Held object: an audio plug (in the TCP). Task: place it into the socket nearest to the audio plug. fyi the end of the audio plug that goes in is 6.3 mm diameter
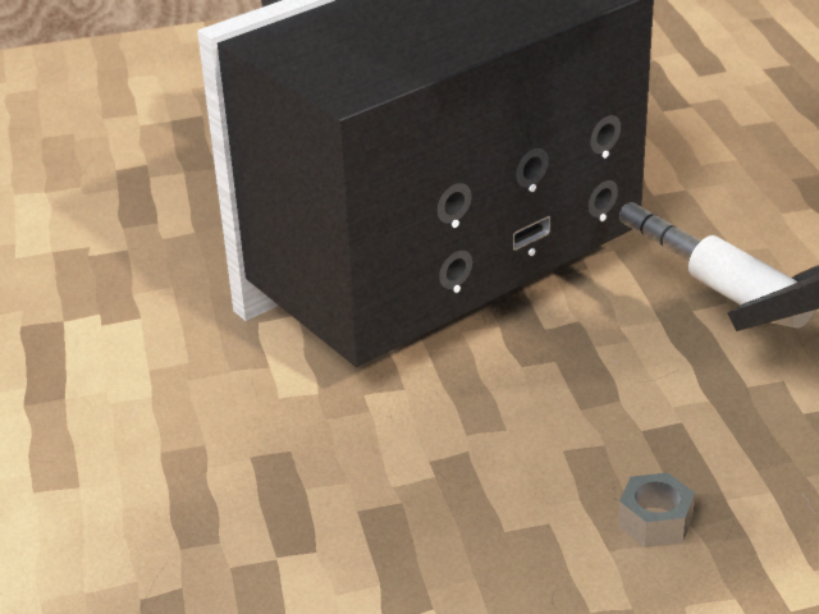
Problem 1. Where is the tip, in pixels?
(625, 211)
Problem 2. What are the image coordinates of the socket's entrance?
(603, 198)
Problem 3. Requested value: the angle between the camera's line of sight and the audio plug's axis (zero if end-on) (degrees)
54°
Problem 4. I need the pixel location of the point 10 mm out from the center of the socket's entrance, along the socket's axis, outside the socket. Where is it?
(628, 213)
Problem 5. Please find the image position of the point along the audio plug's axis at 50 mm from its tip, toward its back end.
(762, 289)
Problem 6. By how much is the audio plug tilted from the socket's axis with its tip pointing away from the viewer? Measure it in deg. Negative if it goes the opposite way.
0
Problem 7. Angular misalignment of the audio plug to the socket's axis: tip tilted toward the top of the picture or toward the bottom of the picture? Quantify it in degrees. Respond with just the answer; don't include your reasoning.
0°
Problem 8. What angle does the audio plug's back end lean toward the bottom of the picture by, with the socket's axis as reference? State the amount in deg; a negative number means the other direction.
0
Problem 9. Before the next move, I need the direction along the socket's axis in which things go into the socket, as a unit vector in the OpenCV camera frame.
[-0.61, -0.45, 0.65]
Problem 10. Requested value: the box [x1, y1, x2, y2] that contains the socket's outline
[594, 188, 611, 209]
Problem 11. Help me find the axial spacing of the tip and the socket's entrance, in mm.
8.8 mm
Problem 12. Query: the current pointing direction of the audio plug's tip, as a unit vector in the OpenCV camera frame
[-0.62, -0.44, 0.65]
